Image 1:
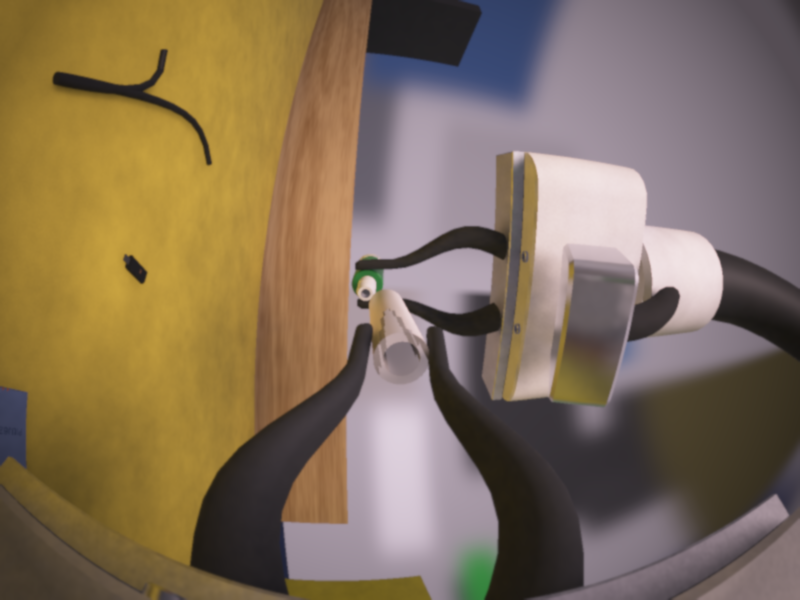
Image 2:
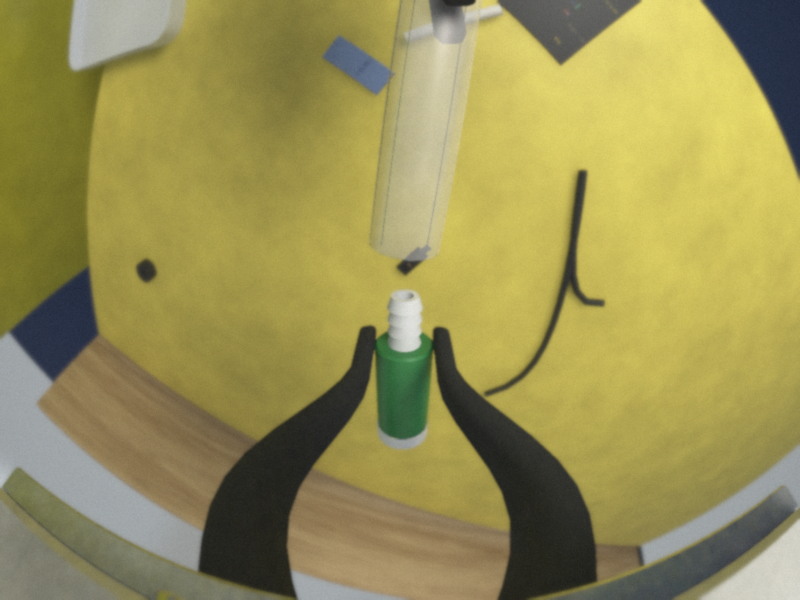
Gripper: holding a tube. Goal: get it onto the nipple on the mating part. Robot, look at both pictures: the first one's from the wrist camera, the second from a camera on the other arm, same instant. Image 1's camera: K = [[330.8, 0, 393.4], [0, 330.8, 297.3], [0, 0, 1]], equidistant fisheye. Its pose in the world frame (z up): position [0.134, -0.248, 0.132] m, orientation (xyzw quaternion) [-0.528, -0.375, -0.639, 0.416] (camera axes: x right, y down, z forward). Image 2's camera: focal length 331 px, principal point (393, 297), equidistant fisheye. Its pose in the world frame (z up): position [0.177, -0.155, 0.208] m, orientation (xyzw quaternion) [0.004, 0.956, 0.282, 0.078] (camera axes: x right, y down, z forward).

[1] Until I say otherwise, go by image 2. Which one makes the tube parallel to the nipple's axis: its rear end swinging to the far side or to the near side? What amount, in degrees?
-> far side, 4 degrees

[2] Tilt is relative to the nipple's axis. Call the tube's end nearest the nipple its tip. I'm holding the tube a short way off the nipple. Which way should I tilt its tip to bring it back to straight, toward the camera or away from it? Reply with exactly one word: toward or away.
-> toward

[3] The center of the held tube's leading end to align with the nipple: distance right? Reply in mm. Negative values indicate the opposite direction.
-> 0

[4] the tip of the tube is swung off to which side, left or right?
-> left

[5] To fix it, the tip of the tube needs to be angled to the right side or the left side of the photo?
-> It needs to be angled to the right side.

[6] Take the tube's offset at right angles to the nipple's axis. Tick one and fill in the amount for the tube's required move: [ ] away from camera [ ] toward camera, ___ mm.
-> Away from camera, 9 mm

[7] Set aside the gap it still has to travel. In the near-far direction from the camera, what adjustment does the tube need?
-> Move it farther from the camera.
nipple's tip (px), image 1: (365, 293)
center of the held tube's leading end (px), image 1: (386, 306)
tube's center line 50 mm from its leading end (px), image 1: (399, 352)
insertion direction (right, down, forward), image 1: [-0.02, -0.33, 0.94]
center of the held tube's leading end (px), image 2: (403, 246)
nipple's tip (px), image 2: (405, 295)
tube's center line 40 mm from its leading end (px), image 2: (435, 35)
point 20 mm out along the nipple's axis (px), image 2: (406, 211)
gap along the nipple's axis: 15 mm
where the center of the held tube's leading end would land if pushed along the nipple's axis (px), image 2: (403, 314)
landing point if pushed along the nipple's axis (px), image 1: (386, 293)
